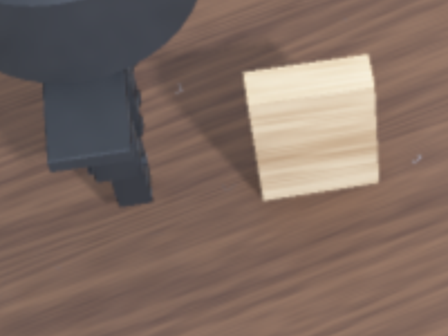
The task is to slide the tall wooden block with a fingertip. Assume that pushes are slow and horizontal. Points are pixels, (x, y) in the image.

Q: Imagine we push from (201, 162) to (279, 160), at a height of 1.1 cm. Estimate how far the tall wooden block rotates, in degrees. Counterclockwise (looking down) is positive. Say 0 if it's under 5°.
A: 0

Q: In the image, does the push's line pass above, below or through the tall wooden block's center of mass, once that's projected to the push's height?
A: Through it

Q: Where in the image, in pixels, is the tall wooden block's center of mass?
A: (314, 130)

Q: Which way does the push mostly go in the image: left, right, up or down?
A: right
